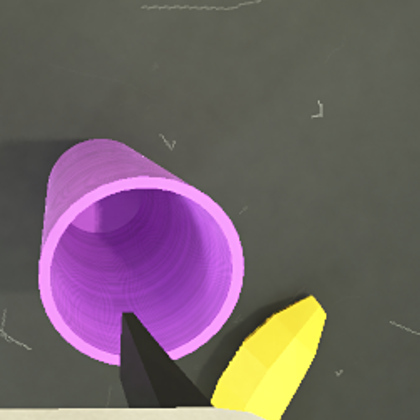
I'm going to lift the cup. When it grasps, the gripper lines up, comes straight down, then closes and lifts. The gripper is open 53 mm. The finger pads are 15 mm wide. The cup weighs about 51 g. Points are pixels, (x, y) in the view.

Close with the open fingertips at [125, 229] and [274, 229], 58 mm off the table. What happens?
It's held firmly, and lifts cleanly.
